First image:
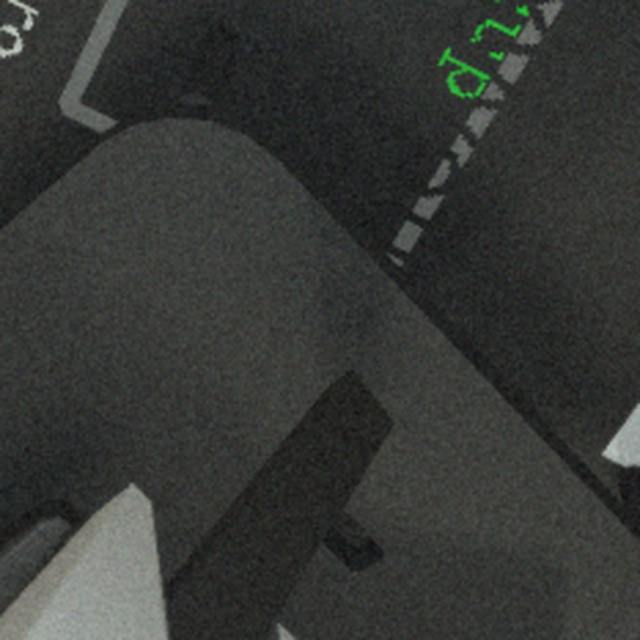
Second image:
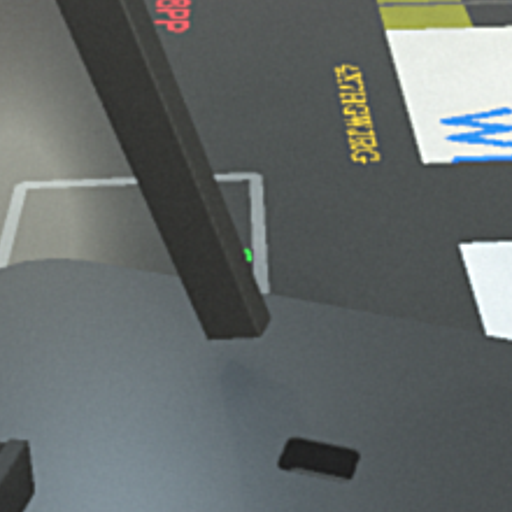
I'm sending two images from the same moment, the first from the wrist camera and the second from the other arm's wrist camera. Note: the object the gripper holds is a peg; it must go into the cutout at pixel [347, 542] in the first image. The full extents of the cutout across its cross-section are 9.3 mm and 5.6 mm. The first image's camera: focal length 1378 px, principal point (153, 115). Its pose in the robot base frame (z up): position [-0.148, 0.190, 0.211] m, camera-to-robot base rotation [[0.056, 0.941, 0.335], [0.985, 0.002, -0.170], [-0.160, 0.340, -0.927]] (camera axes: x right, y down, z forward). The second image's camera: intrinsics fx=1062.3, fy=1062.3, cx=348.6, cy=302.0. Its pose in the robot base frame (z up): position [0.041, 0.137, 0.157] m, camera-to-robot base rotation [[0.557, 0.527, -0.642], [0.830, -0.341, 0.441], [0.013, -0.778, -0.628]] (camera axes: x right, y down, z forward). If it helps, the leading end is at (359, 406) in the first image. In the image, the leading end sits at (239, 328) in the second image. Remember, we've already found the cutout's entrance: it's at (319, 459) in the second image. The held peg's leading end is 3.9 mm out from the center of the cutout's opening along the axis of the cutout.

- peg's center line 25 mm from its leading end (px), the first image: (307, 480)
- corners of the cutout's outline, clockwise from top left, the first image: (307, 528), (339, 506), (387, 555), (354, 576)
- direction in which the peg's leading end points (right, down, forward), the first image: [0.36, -0.11, 0.93]
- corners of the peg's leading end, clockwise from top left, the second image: (218, 319), (272, 316), (261, 337), (205, 340)
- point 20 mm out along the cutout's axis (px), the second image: (318, 334)
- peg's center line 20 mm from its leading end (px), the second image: (185, 202)
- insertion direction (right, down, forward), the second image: [-0.01, 0.78, 0.63]
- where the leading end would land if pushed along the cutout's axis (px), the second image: (240, 350)
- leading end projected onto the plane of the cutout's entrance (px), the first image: (360, 389)
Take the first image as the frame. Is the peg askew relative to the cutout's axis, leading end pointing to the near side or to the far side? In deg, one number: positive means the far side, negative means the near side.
13
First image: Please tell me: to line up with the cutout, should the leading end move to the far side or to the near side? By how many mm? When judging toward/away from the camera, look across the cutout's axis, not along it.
22.8 mm to the far side
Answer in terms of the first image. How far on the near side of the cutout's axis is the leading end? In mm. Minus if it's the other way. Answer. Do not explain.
22.8
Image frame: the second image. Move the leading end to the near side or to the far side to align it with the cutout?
near side
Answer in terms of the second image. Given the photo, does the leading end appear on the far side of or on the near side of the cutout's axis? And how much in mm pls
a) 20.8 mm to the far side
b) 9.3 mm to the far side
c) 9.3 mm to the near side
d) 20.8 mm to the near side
a
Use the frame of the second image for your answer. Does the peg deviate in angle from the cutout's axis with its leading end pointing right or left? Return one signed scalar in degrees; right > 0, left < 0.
16
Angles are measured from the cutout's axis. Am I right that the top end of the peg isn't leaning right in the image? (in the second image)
Yes
